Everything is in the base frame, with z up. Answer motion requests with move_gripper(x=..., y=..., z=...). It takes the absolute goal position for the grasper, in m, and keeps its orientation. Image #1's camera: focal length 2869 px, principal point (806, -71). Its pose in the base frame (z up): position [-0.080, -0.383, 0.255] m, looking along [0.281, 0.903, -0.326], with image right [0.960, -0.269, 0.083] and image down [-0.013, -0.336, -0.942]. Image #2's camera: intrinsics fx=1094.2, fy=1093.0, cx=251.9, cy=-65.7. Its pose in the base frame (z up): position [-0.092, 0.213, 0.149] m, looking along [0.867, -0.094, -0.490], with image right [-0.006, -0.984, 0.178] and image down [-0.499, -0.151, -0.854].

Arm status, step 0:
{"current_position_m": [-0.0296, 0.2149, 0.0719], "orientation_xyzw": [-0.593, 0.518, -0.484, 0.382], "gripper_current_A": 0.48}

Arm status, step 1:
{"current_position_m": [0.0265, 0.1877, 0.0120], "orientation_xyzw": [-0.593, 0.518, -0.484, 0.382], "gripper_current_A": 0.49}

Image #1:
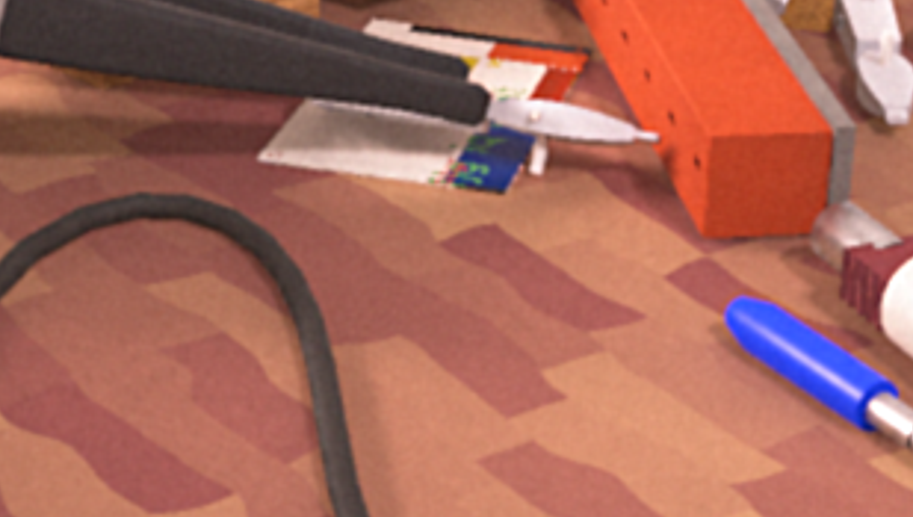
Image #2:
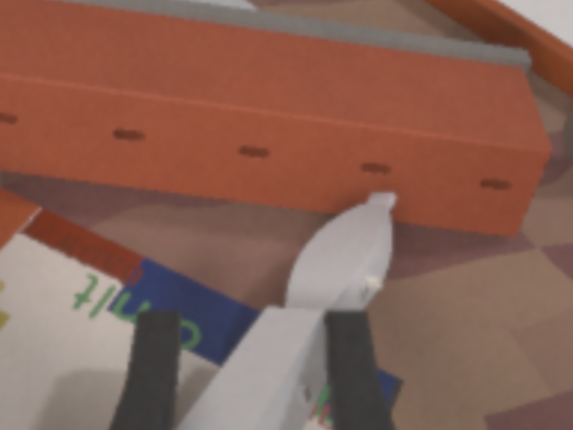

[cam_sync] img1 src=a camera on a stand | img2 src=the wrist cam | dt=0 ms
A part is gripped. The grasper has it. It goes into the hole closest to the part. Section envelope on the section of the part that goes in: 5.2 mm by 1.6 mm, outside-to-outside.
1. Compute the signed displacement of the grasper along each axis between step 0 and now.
[0.0561, -0.0272, -0.0599]

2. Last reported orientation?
[-0.593, 0.518, -0.484, 0.382]
